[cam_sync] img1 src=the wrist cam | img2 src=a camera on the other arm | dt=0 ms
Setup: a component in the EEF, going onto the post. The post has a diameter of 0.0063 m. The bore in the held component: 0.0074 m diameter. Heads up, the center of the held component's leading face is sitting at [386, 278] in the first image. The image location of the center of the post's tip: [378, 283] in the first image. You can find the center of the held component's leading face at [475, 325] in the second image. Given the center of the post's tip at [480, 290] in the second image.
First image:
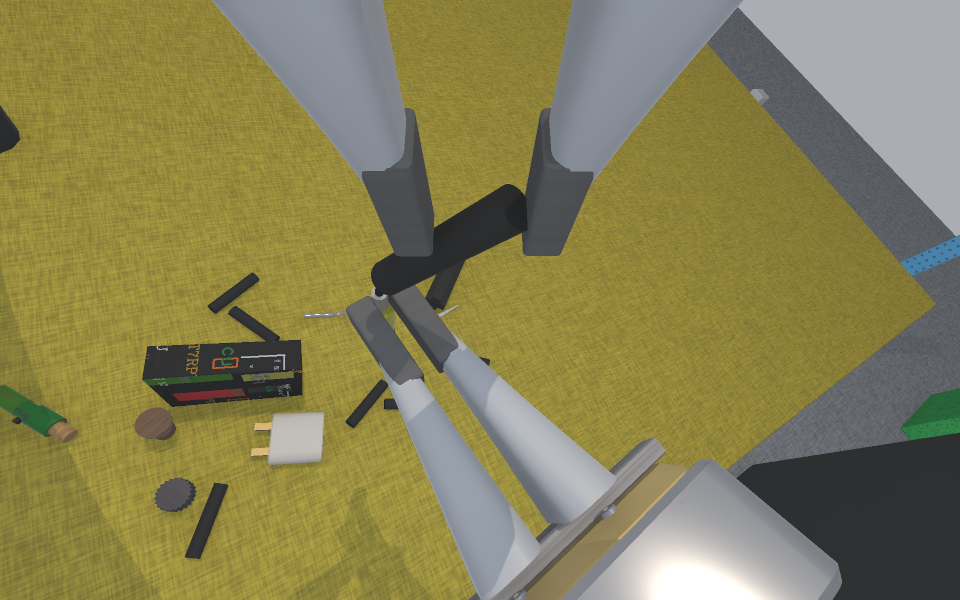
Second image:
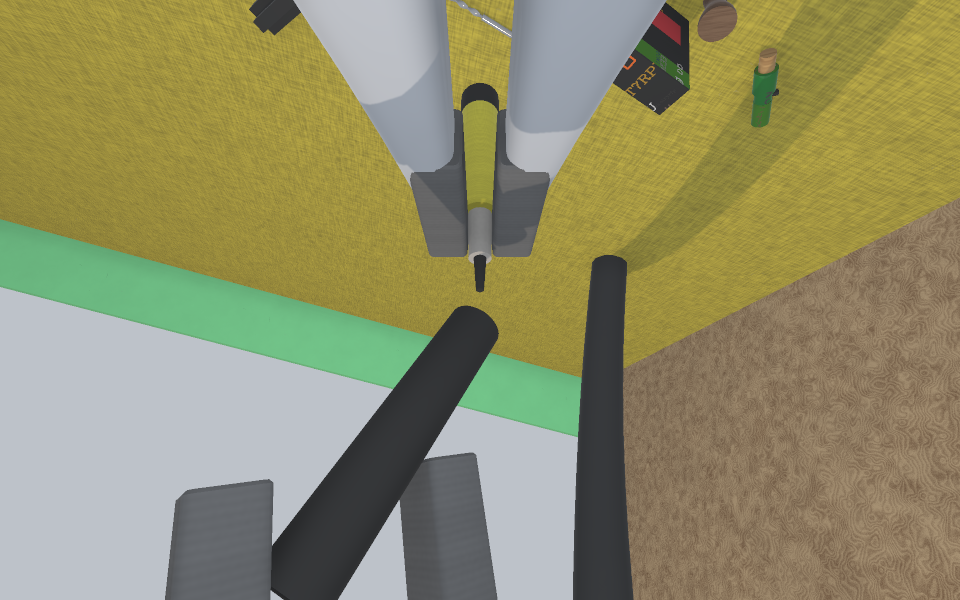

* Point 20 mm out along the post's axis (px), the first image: [376, 258]
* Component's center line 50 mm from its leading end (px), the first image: [502, 215]
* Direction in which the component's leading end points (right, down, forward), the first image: [-0.68, 0.25, 0.68]
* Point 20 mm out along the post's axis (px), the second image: [480, 372]
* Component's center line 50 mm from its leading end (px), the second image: [309, 565]
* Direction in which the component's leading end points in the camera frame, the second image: [0.43, -0.60, 0.67]
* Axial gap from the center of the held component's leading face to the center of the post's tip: 11 mm
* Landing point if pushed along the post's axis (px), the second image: [475, 282]
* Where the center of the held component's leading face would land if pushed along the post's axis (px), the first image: [386, 290]
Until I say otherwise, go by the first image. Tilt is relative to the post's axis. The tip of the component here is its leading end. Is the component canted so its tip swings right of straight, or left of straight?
Left
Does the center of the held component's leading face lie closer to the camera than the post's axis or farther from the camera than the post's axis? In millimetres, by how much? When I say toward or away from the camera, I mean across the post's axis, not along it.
Closer, 3 mm
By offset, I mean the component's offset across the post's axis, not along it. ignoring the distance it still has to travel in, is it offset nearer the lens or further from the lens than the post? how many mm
nearer the lens, 3 mm
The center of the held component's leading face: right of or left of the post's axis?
Right
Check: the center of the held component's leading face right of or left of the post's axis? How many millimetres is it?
Right, 3 mm
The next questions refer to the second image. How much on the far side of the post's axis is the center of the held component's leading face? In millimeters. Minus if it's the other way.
-4
